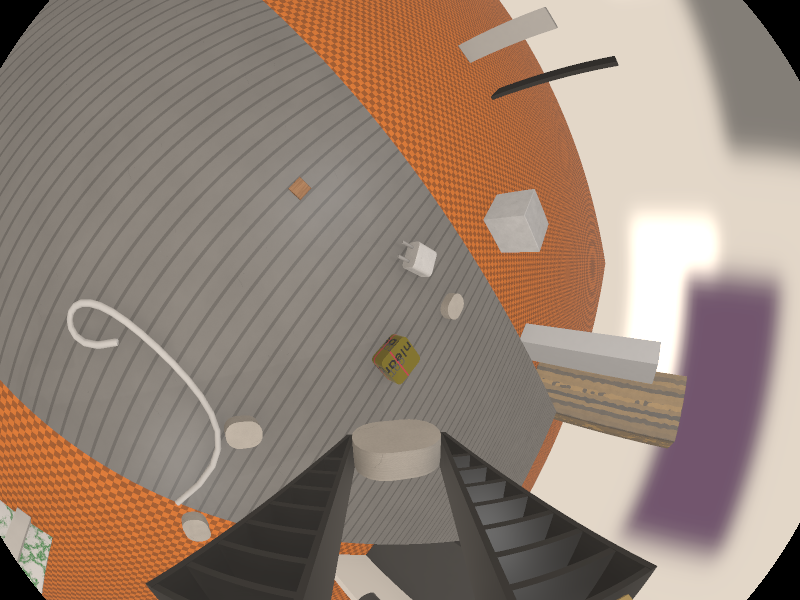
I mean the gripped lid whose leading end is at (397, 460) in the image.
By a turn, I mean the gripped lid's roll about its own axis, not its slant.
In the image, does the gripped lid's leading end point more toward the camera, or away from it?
Away

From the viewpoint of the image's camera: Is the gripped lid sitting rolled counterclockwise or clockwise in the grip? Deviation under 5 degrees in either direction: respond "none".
Counterclockwise

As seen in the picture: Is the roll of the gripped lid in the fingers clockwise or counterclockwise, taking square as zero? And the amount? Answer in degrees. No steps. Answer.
Counterclockwise, 11 degrees

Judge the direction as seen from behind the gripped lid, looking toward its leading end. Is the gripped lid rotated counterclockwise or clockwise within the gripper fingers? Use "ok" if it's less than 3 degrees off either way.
Counterclockwise

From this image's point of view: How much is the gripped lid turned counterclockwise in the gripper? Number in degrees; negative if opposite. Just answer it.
11
